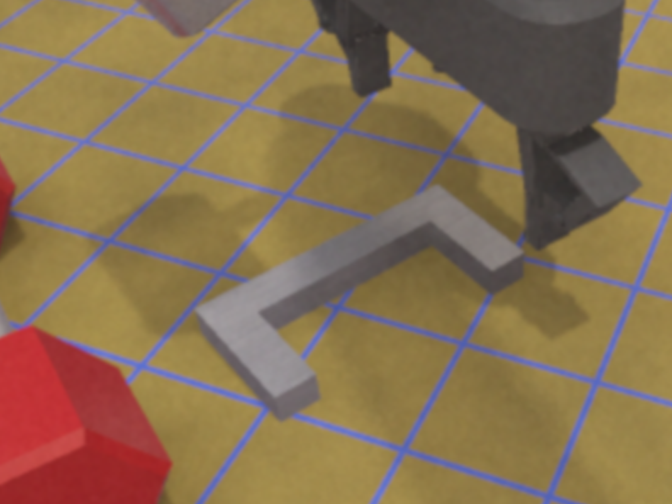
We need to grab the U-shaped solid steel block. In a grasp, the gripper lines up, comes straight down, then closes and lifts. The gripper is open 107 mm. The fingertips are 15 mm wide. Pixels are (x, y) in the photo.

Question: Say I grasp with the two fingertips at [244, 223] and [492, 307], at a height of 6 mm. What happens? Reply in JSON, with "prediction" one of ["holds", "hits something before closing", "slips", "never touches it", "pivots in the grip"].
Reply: {"prediction": "holds"}
